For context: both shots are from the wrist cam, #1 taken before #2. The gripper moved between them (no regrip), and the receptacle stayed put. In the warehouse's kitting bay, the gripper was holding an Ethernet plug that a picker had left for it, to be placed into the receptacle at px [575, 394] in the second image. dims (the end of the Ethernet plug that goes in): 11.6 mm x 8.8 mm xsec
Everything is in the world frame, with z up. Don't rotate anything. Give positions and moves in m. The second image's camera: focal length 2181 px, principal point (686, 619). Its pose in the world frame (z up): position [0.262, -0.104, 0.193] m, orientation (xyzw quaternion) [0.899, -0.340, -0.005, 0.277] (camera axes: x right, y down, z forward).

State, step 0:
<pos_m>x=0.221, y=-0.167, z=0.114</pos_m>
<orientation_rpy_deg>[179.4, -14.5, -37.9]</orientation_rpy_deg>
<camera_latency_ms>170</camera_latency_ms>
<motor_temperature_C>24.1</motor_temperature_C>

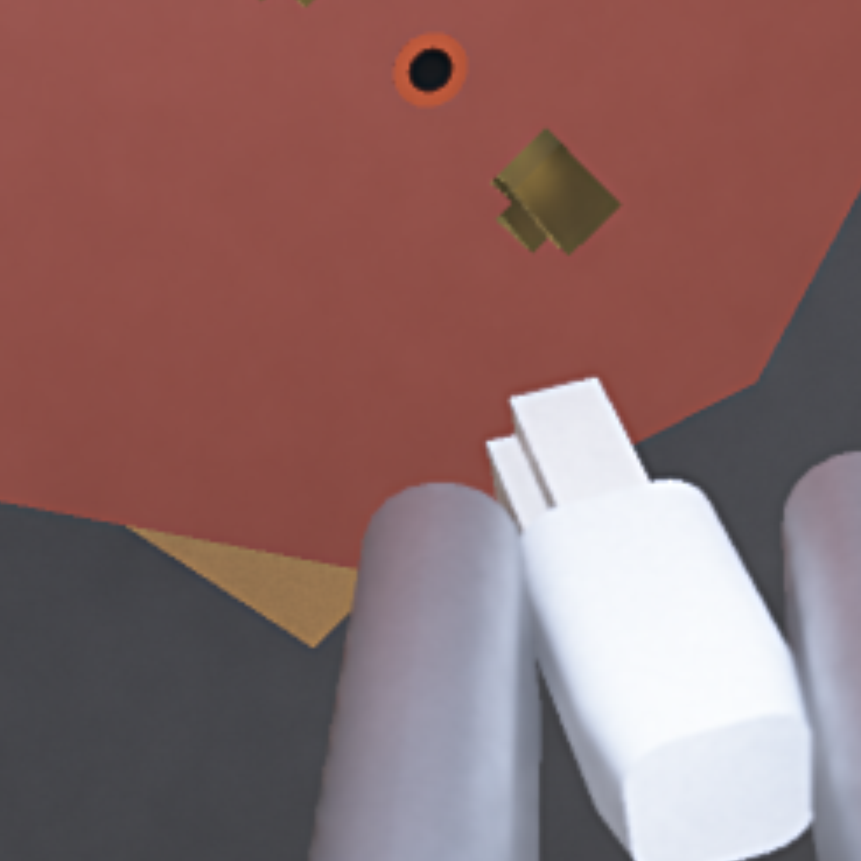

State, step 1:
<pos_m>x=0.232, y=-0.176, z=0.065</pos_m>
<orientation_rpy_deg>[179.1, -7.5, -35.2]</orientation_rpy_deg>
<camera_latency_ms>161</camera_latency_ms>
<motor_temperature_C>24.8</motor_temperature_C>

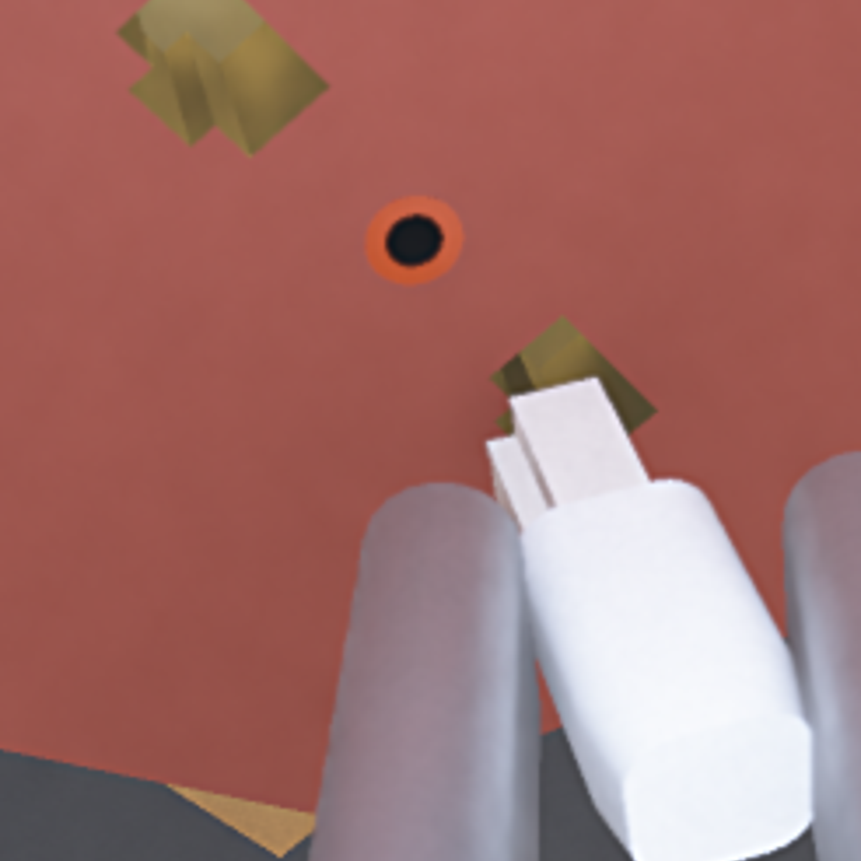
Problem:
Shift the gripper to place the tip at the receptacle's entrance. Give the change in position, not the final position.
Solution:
x=0.003, y=0.001, z=-0.004

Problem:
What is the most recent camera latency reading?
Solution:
161 ms

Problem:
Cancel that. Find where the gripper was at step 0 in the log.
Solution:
x=0.221, y=-0.167, z=0.114
